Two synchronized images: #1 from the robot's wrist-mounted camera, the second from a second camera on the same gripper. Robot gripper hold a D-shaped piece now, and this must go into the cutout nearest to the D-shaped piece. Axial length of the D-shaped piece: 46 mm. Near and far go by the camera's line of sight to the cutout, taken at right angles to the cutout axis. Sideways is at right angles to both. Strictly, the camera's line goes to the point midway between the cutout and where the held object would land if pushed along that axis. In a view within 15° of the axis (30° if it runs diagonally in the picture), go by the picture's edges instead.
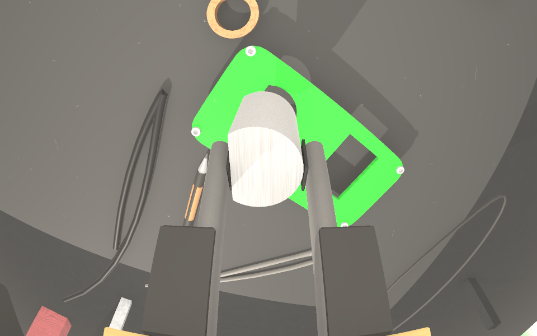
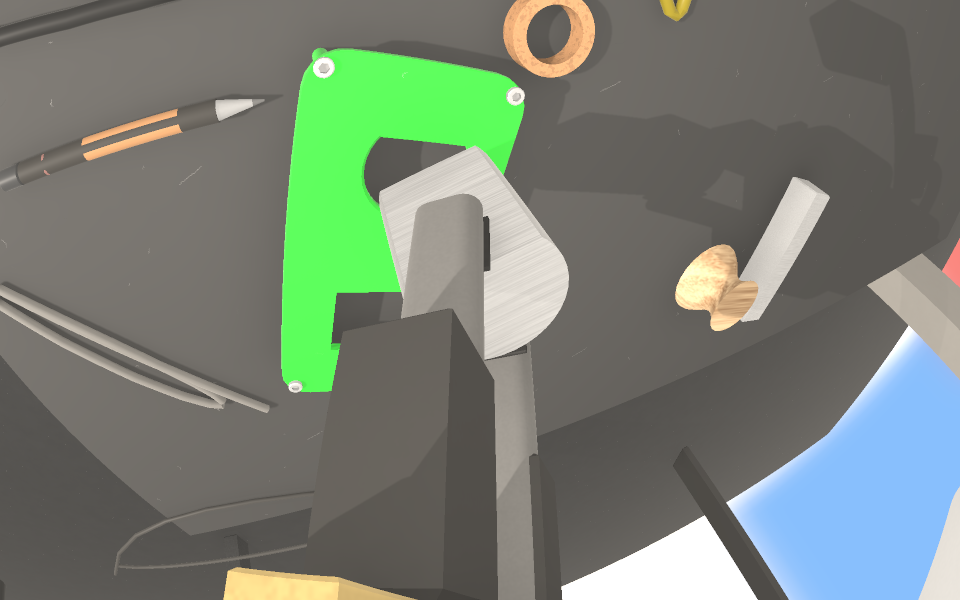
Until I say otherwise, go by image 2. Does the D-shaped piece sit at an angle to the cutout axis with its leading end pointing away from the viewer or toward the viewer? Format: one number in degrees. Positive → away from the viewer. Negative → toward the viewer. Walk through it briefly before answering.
Leading end at [440, 196]
30 mm back along its center line: [470, 256]
If it were straight, that would be at [478, 257]
The difference has a component of 4.2 px toward the viewer
At about 3.26 px/mm, that's 4.2 / 3.26 = 1.3 mm
Its back end leans asin(1.3 / 30) = 2° that way, so its leading end points away from the viewer
Final answer: 2

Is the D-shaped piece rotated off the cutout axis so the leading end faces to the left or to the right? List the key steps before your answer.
Leading end at [440, 196]
30 mm back along its center line: [470, 256]
If it were straight, that would be at [478, 257]
The difference has a component of 6.6 px to the left
At about 4.34 px/mm, that's 6.6 / 4.34 = 1.5 mm
Its back end leans asin(1.5 / 30) = 3° that way, so its leading end points to the right
Final answer: right

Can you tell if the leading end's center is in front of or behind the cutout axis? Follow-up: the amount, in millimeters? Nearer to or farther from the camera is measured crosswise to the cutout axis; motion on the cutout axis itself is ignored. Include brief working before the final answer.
Image 2: leading end at [440, 196], cutout at [418, 171]
Image 1: leading end at [263, 123], cutout at [268, 114]
Let g be the gap along the axis, d the offset away from image 2's camera, and s the offset to the right in image 2
s ≈ 1.9 mm
In image 2 it looks 9.0 mm out along the axis: 0.49 g + 0.87 d - 0.01 s = 9.0
In image 1 it looks -2.5 mm across the axis (right is positive): 1.0 d - 0.06 s = -2.5
Solving: g = 22.6 mm, d = -2.4 mm
Final answer: in front, 2.4 mm

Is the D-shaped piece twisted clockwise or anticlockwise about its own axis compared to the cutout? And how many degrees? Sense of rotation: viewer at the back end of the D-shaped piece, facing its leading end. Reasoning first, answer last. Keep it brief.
Across its leading end, its midline runs from [385, 223] to [496, 169]
Matched to the cutout, that would run from [380, 190] to [497, 202]
So it's rolled about 36° anticlockwise
Final answer: anticlockwise, 36 deg
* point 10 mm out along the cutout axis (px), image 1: [268, 119]
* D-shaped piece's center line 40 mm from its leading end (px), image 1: [257, 161]
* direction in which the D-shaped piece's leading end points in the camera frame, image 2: [-0.29, -0.63, 0.72]
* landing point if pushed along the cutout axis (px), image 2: [420, 162]
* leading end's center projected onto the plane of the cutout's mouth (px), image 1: [263, 111]

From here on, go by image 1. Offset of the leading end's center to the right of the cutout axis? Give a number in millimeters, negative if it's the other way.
-2.6

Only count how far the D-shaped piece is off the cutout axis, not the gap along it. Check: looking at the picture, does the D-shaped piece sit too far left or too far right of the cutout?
Too far left
